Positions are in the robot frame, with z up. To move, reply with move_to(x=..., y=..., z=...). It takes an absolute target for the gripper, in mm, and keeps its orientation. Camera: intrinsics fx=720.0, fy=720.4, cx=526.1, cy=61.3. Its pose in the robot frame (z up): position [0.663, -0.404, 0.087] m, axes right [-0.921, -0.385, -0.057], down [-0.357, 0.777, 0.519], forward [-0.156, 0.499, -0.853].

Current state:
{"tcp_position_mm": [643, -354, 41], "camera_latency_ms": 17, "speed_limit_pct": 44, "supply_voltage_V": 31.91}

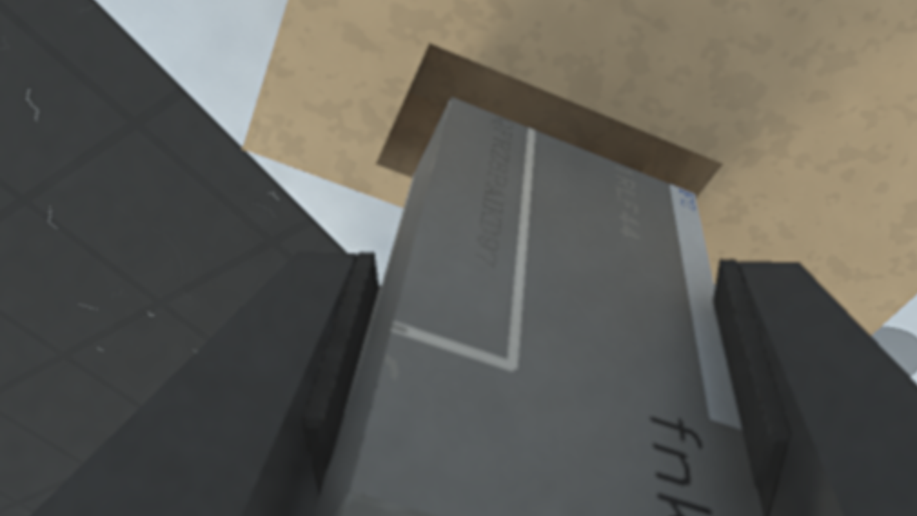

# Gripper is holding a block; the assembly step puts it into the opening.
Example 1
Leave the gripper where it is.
move_to(x=643, y=-354, z=41)
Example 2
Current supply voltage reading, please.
31.91 V
